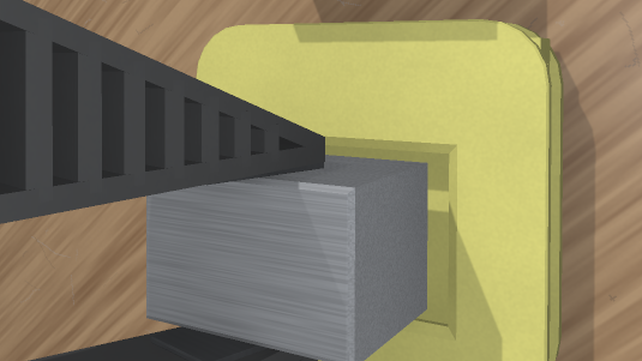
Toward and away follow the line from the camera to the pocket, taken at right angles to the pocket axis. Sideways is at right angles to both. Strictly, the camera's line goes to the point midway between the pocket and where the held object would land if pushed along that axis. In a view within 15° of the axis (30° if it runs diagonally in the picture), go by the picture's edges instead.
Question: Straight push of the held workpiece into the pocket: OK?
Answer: Yes. It's lined up and straight, so push it straight in.
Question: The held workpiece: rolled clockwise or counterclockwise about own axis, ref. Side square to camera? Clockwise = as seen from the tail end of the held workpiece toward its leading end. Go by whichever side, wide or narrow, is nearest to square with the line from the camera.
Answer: Clockwise
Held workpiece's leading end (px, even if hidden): (331, 222)
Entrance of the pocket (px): (334, 227)
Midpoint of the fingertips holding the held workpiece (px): (294, 237)
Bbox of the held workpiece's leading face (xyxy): [249, 152, 424, 302]
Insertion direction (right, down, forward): [0.52, -0.01, 0.85]
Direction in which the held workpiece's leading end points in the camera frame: [0.53, -0.01, 0.85]
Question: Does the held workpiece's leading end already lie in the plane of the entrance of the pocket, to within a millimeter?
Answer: Yes
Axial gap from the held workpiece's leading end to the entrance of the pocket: 0.3 mm
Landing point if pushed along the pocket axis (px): (331, 221)
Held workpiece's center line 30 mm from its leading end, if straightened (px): (253, 254)
